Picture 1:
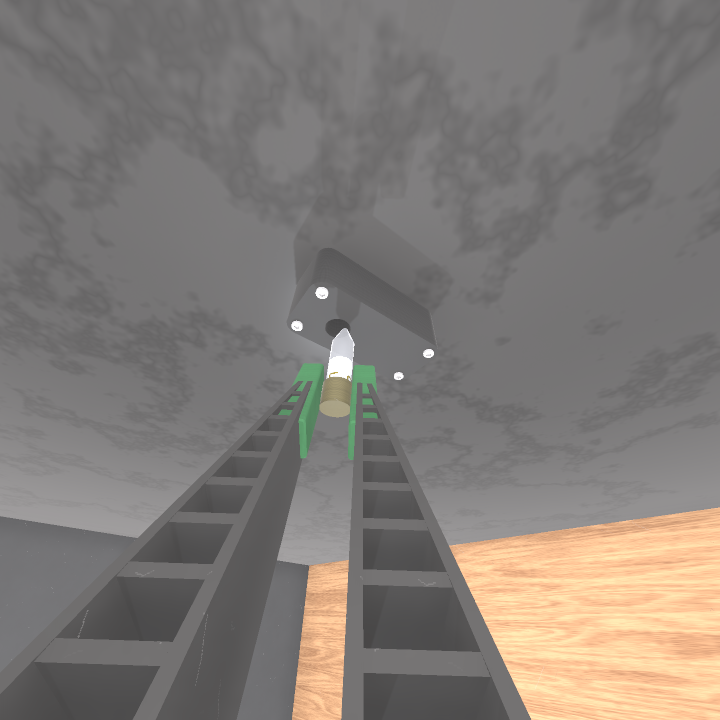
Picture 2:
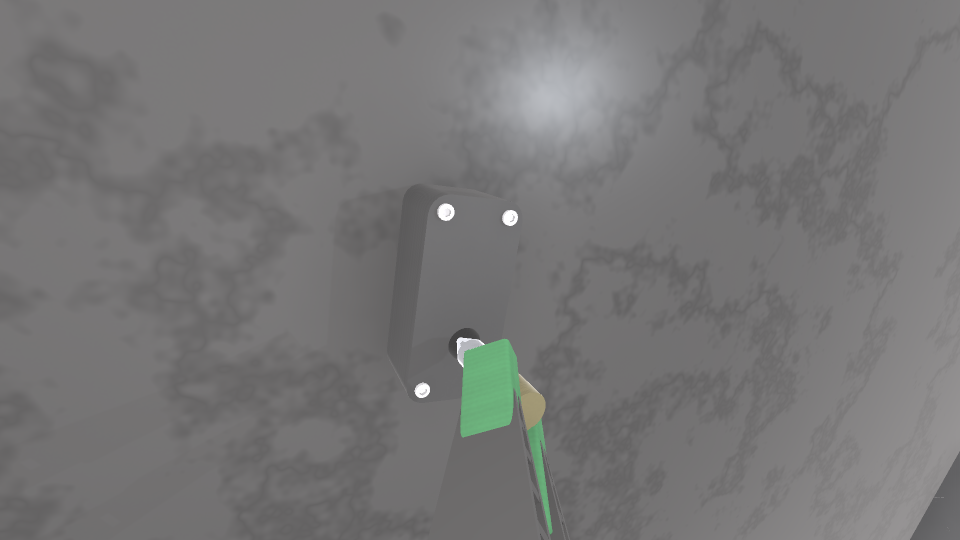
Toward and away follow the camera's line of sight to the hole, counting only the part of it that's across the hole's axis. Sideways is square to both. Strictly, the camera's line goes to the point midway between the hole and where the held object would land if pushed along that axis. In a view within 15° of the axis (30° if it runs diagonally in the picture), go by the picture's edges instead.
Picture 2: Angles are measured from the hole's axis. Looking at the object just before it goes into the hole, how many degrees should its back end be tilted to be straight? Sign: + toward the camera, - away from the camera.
+2°

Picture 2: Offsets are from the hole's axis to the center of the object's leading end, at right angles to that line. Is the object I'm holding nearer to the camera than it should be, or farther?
It's nearer than it should be.
